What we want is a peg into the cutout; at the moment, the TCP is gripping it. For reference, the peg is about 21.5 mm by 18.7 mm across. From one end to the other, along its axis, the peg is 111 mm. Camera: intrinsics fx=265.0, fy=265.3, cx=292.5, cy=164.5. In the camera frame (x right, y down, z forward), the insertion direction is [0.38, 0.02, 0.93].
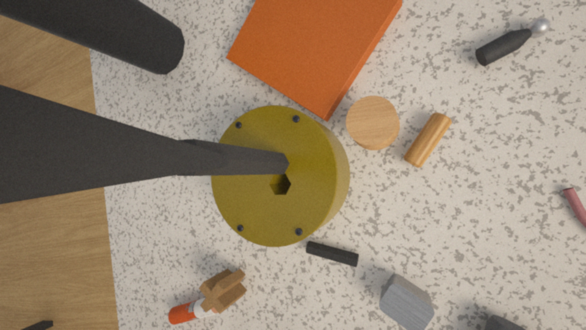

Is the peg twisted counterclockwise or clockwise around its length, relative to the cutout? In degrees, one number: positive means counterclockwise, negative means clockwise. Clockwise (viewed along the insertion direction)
-1
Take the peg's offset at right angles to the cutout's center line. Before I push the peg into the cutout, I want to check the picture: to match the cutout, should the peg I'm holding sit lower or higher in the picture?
lower
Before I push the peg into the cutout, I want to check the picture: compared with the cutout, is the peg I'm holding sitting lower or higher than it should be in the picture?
higher
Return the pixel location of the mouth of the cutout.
x=280, y=184
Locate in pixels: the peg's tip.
x=278, y=163
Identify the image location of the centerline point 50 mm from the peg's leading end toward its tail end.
x=249, y=161
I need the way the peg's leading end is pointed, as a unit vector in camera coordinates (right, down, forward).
[0.38, 0.02, 0.93]
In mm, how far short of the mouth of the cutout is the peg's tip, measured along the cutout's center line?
0.8 mm
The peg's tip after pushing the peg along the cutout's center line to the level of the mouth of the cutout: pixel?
x=279, y=163
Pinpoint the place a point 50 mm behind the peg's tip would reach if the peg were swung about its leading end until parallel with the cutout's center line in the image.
x=249, y=161
